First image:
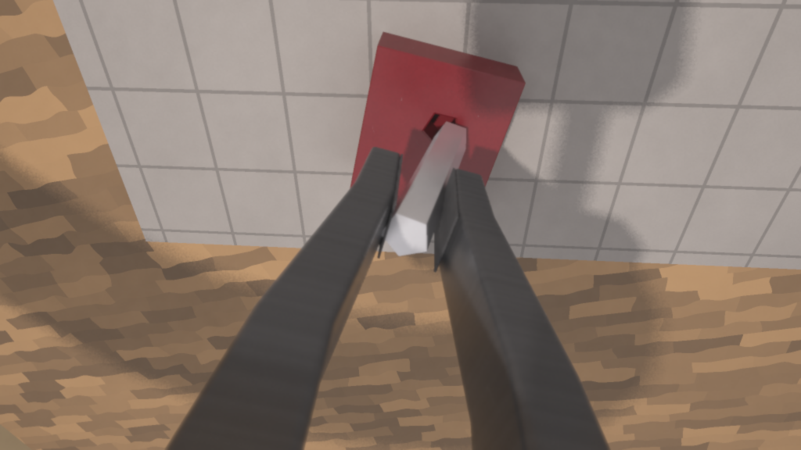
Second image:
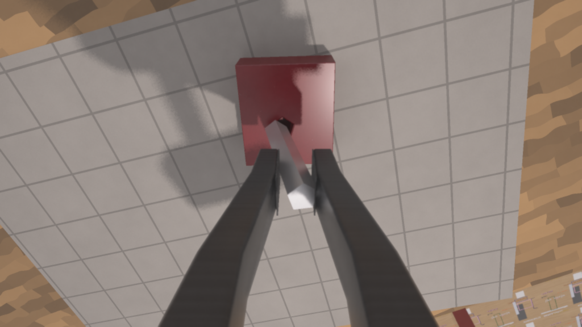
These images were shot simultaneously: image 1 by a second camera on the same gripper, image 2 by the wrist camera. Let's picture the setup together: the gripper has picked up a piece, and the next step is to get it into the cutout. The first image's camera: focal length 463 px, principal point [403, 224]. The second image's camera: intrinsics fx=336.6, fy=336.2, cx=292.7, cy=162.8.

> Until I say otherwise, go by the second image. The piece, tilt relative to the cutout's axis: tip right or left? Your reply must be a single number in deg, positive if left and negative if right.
12

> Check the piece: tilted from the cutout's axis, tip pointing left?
yes

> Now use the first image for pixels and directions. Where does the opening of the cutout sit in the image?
[441, 130]

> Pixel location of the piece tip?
[451, 138]

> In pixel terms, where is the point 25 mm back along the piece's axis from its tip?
[440, 162]

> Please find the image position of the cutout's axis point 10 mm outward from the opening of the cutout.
[441, 140]

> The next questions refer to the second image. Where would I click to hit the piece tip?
[275, 130]

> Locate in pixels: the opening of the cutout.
[282, 128]

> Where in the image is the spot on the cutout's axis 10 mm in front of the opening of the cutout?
[282, 134]

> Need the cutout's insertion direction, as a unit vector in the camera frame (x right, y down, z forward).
[0.00, -0.47, 0.88]

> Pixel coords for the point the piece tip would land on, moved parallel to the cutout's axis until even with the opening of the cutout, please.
[276, 128]

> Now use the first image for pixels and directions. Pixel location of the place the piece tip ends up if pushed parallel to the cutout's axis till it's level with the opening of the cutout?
[451, 133]

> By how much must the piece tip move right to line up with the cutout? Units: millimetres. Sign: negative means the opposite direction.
-4.0

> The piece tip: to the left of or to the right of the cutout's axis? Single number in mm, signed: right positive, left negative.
4.0
